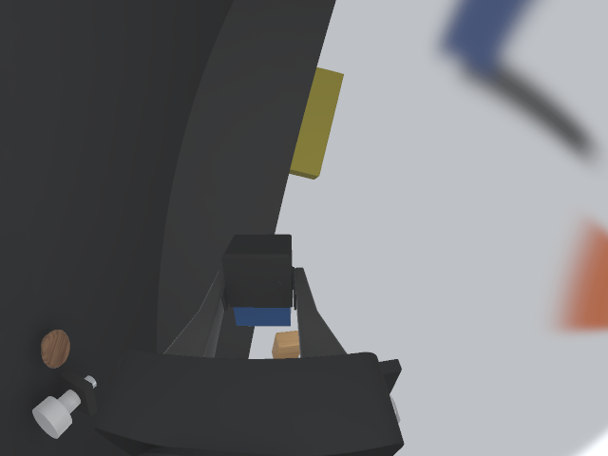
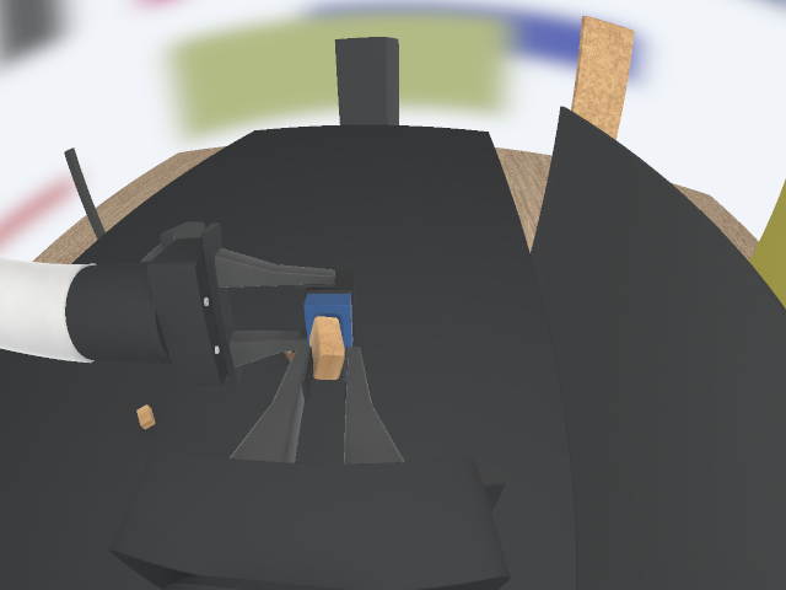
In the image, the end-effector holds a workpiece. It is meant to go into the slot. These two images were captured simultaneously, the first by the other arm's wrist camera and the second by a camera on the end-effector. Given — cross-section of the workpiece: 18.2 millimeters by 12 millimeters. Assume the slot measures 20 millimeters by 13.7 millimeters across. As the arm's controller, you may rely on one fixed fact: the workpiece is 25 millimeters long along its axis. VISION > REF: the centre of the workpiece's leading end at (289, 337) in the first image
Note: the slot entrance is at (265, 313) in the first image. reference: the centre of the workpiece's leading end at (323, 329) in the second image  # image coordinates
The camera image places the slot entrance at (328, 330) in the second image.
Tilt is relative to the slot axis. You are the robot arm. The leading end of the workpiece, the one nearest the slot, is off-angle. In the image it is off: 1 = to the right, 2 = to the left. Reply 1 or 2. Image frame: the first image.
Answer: 1
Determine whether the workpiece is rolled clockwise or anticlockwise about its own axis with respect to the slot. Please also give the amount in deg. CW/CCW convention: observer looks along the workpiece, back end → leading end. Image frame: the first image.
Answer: 16.2° clockwise
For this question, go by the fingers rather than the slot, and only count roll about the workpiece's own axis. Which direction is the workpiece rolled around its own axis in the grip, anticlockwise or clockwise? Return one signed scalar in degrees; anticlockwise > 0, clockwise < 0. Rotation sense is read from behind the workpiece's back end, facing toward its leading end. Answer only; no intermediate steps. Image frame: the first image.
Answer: -17.3
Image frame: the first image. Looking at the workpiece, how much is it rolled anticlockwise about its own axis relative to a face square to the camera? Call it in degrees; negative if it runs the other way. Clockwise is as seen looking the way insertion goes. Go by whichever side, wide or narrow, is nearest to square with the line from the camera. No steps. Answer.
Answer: -28.0
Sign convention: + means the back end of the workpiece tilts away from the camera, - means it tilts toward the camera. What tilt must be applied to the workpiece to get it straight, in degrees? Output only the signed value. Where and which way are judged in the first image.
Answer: -12.1
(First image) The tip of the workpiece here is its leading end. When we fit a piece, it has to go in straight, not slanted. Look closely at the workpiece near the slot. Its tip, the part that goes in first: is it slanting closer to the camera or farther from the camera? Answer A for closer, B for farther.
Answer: A
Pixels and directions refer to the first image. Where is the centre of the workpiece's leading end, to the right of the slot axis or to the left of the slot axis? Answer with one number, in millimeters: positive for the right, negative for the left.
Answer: +14.7
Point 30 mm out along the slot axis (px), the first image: (269, 345)
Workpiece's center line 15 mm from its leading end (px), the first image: (286, 349)
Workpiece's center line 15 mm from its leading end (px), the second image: (327, 351)
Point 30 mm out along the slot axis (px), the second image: (323, 362)
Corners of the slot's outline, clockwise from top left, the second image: (315, 315), (339, 315), (341, 344), (318, 344)
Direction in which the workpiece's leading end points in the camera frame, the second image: [-0.26, -0.61, 0.75]
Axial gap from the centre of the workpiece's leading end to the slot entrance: 22.5 mm
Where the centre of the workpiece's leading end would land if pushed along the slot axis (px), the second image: (327, 307)
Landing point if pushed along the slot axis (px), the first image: (288, 312)
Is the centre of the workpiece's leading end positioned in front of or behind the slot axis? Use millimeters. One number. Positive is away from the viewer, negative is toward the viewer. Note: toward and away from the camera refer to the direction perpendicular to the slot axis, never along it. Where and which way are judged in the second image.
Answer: -14.4
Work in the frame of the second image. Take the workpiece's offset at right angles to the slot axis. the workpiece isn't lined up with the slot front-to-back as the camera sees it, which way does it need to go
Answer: back, away from the camera
